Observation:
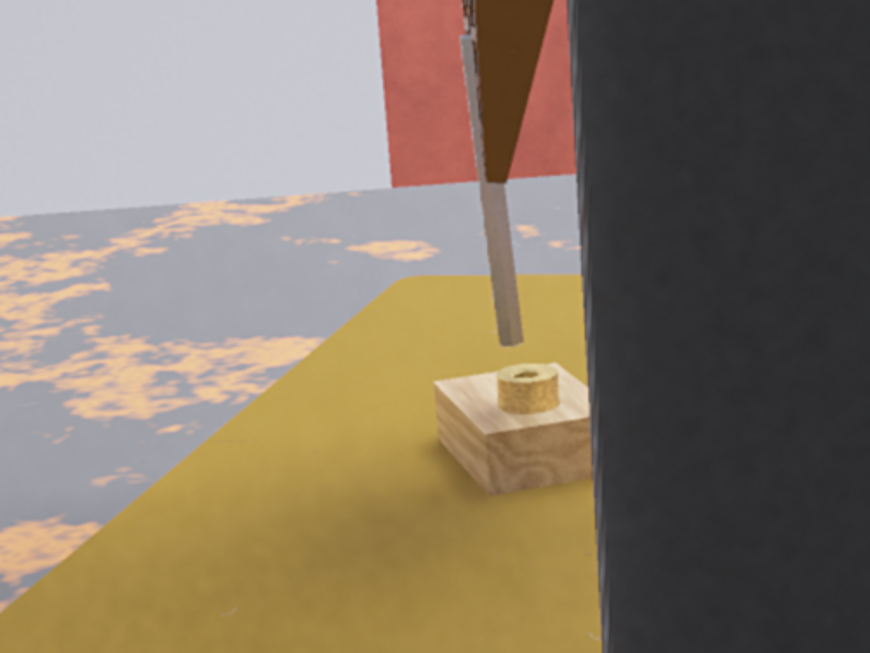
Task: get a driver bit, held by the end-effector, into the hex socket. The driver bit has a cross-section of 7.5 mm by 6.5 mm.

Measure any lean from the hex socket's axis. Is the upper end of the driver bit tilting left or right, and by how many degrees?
Left, 3 degrees

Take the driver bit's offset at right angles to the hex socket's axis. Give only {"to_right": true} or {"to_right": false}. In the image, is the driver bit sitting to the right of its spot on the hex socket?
{"to_right": false}
